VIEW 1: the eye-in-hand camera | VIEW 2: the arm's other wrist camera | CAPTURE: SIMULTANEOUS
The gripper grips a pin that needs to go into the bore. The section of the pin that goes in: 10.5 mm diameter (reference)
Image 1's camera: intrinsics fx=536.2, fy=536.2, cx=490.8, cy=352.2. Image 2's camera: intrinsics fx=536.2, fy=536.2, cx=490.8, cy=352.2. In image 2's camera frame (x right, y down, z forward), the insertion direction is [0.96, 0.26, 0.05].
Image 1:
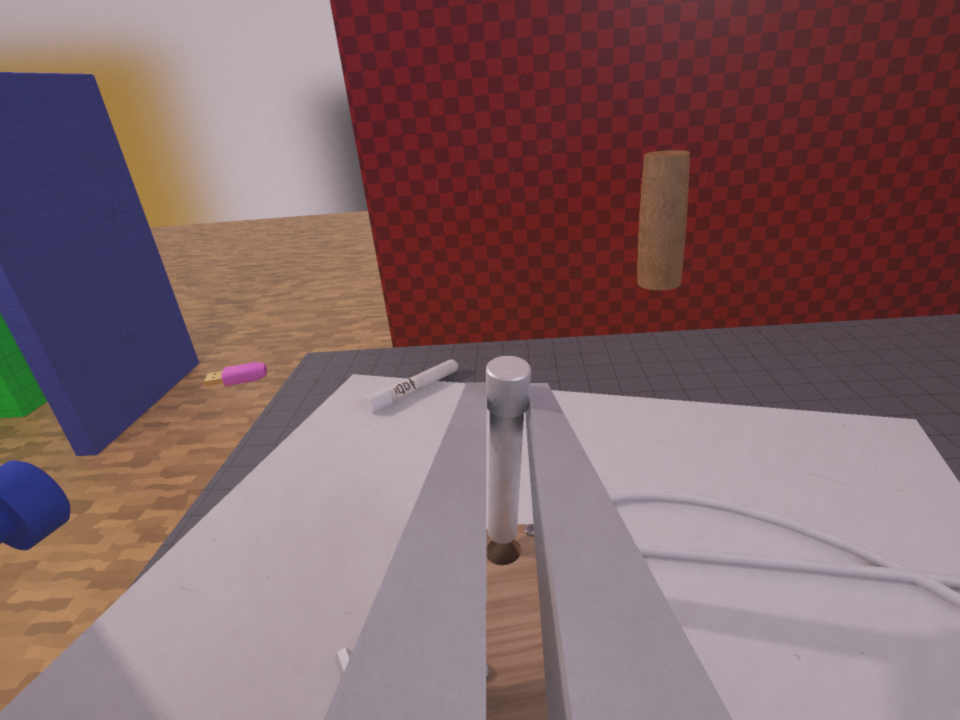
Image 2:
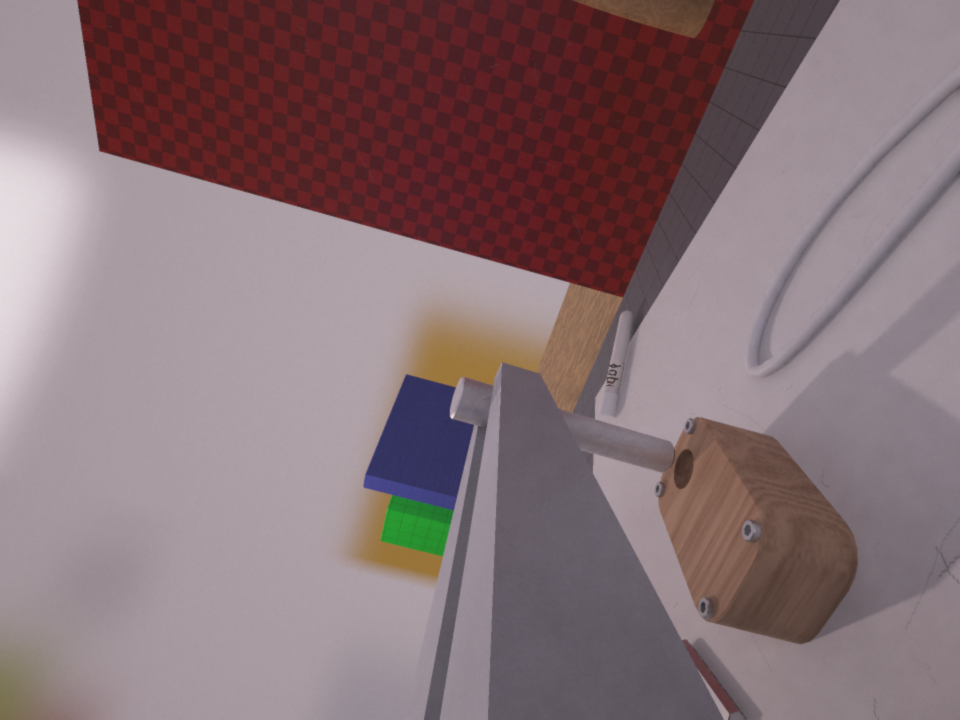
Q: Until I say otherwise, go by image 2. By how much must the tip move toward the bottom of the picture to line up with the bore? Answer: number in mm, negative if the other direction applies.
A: 2.2
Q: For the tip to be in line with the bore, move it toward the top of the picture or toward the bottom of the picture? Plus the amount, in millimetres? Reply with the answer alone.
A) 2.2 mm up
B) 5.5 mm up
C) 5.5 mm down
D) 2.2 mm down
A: D
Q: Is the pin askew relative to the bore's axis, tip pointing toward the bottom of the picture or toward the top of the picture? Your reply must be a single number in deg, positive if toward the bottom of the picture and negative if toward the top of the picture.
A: 1
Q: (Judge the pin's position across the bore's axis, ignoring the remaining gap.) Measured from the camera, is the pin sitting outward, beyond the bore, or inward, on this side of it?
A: Outward
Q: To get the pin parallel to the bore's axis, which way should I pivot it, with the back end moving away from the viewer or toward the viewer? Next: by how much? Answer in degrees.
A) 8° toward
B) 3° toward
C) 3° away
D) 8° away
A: D
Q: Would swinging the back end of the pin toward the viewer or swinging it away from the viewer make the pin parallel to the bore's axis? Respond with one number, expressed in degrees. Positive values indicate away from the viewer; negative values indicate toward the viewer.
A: 8
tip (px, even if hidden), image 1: (502, 533)
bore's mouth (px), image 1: (503, 550)
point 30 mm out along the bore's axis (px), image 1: (496, 485)
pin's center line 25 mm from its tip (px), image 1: (504, 483)
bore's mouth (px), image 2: (683, 468)
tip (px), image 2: (667, 457)
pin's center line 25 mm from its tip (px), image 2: (598, 437)
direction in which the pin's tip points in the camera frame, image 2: [0.94, 0.29, 0.19]
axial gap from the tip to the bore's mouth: 4.6 mm
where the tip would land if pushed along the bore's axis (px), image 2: (681, 460)
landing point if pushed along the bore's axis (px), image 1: (503, 543)
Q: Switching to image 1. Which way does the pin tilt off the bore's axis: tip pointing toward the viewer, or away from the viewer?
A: away
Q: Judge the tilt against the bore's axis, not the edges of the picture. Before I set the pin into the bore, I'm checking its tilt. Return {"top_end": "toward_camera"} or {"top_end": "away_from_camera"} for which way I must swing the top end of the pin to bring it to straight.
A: {"top_end": "away_from_camera"}
